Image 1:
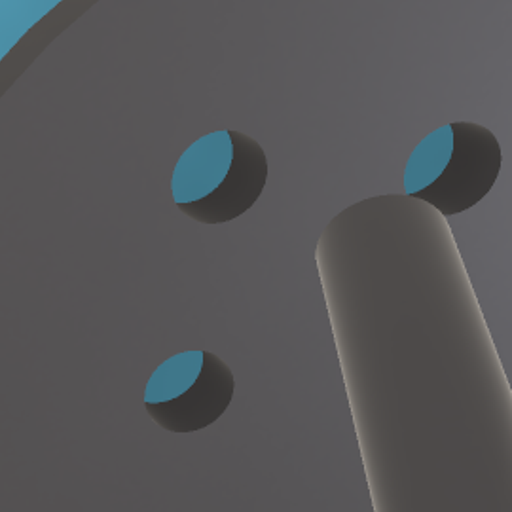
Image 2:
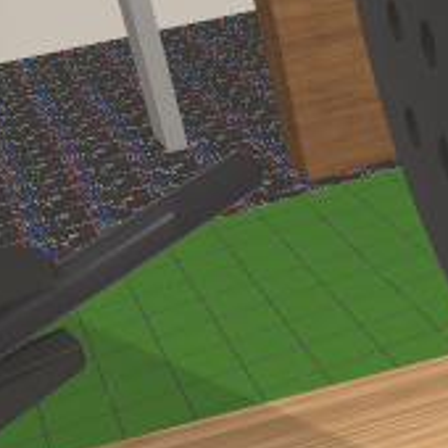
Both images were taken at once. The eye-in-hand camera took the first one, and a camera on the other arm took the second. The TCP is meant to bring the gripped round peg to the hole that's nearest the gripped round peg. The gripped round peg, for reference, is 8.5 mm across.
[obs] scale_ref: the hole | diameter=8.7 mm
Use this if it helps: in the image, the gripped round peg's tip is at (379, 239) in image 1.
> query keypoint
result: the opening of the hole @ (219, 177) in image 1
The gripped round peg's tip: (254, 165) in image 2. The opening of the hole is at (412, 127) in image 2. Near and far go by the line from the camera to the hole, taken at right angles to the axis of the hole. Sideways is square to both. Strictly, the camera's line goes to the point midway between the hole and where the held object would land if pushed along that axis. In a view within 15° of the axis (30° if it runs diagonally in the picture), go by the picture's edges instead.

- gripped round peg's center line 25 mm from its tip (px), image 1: (446, 459)
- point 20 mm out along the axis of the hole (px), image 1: (318, 234)
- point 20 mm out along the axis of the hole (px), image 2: (311, 151)
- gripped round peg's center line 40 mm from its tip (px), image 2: (61, 289)
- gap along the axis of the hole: 31 mm
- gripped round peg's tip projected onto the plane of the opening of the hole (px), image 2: (409, 128)
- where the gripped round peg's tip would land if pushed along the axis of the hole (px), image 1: (212, 150)
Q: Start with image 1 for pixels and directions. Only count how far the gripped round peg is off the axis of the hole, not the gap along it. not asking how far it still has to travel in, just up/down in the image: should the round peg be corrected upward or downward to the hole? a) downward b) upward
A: a
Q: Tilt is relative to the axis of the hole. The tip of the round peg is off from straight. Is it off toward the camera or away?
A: away
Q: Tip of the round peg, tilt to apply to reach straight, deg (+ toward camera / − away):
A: 6°
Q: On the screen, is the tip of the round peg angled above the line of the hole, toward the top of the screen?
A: Yes
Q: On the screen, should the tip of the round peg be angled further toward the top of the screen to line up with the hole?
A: No
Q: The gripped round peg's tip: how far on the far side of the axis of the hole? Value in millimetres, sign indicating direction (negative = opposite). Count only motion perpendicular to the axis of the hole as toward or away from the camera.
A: -2
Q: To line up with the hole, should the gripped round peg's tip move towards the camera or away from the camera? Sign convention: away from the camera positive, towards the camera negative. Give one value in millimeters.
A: 2
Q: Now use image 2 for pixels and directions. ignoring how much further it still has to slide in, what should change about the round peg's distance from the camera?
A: make it closer
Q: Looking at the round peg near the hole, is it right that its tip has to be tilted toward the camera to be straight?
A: Yes
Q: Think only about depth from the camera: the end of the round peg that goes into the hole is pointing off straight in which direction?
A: Away from the camera
